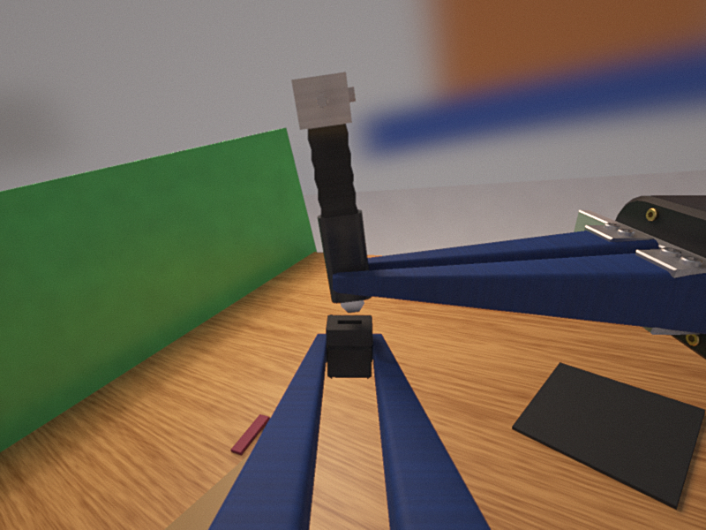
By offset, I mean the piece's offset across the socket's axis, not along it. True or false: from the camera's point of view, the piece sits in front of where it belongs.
False
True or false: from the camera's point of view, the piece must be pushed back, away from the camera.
False
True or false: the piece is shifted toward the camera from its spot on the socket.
False
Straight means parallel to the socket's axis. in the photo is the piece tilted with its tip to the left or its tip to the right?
right
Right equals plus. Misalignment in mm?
1.7 mm
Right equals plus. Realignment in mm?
-1.7 mm
